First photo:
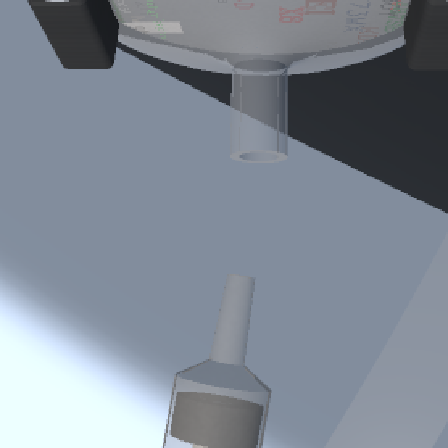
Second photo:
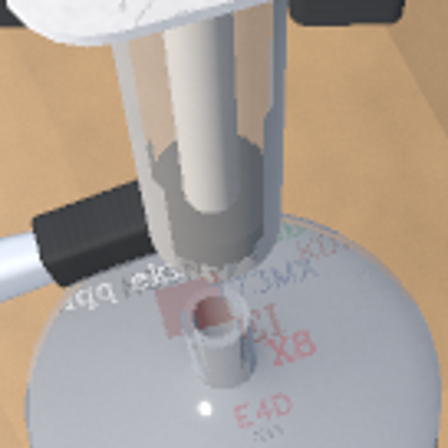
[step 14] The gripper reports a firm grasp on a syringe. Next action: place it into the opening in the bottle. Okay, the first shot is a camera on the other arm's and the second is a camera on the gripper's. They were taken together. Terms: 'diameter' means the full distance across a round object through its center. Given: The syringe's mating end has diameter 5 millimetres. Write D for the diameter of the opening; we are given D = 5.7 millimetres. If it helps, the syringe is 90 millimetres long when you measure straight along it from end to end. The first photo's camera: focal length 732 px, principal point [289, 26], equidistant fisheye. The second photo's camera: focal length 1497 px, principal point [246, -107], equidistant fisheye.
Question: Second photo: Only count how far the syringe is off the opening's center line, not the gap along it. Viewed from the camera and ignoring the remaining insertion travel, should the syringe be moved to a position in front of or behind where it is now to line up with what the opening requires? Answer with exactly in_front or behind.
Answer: behind
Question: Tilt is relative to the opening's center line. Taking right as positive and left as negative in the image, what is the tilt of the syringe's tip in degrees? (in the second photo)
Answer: -2°
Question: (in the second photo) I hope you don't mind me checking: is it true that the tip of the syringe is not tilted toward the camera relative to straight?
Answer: Yes
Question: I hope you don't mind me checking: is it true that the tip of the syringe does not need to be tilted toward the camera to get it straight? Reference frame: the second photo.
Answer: No
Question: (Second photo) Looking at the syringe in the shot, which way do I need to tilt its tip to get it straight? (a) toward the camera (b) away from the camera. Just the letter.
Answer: a
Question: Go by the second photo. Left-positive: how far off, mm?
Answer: -2 mm
